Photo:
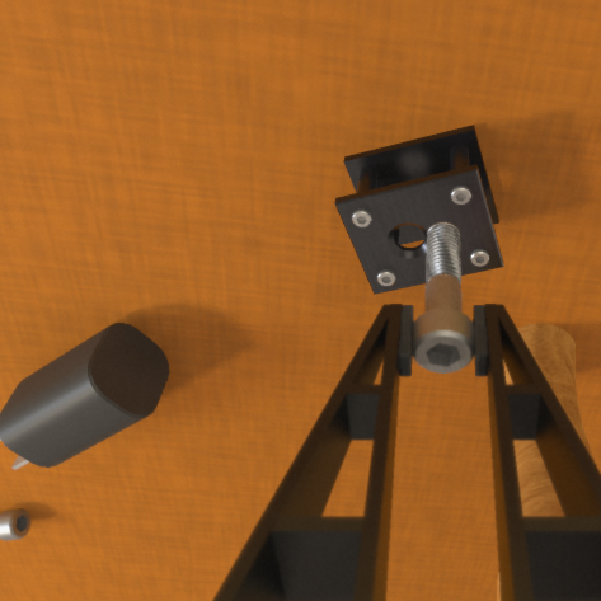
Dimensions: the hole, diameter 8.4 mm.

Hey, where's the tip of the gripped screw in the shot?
(443, 234)
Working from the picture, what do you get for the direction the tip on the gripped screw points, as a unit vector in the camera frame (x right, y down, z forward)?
[0.00, -0.68, 0.74]
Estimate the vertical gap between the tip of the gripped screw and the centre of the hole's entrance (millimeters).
15.7 mm
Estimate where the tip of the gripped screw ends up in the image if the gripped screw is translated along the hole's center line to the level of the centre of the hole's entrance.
(443, 198)
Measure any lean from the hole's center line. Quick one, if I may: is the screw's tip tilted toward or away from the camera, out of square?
Toward
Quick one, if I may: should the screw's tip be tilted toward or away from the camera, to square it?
Away
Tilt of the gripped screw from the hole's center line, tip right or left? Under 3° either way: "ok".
ok
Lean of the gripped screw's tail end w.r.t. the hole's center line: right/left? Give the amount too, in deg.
0°
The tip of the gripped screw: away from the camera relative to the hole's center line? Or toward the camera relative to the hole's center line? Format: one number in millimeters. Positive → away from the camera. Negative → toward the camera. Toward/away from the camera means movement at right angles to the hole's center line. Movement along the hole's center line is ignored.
-13.4
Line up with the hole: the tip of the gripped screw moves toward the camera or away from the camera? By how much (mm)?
away, 13.4 mm
